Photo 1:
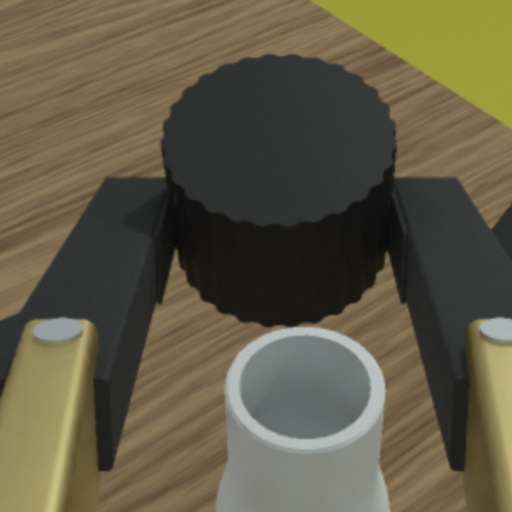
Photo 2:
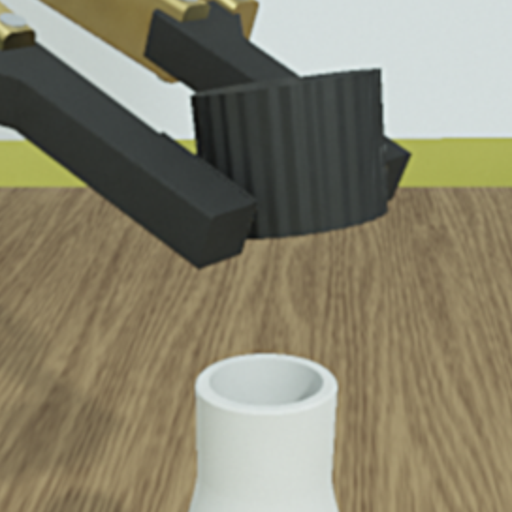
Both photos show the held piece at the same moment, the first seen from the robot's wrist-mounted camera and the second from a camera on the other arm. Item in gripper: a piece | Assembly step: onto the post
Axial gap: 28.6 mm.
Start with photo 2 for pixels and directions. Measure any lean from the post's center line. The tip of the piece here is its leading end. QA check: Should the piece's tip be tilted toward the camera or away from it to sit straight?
The tip should be tilted 7° away from the camera.

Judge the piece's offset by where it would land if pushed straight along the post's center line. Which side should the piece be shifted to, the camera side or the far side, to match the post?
The camera side, 1.1 mm.

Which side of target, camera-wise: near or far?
Far.

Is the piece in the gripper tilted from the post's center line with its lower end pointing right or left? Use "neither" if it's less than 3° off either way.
right

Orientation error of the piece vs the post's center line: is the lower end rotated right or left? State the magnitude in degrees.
right, 7°
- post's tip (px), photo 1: (305, 384)
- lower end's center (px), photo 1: (282, 238)
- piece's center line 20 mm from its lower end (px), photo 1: (278, 142)
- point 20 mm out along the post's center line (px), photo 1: (306, 294)
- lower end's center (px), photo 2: (295, 221)
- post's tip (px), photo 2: (265, 381)
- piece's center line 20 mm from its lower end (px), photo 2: (285, 92)
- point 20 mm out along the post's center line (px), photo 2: (268, 273)
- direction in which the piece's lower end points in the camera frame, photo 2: [0.14, 0.91, 0.40]
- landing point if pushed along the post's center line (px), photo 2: (290, 378)
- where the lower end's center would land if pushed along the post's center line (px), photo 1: (282, 371)
